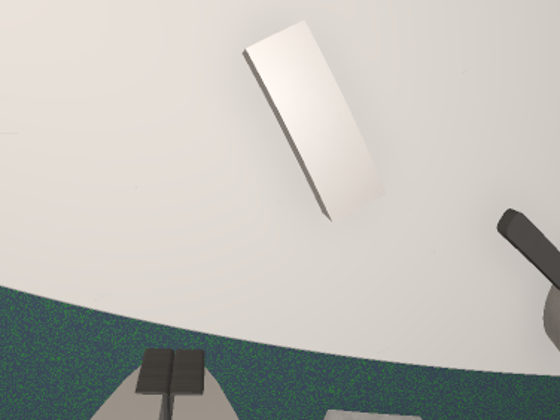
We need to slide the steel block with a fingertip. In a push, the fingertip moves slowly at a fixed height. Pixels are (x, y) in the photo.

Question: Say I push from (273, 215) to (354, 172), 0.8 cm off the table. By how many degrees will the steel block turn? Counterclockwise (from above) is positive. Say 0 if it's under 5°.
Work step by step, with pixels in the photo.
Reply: In the photo, it goes mostly right.
The center of mass is at (315, 121).
The push's line passes below the center of mass.
Pushing right, below the center of mass, turns it counterclockwise.
Answer: 32
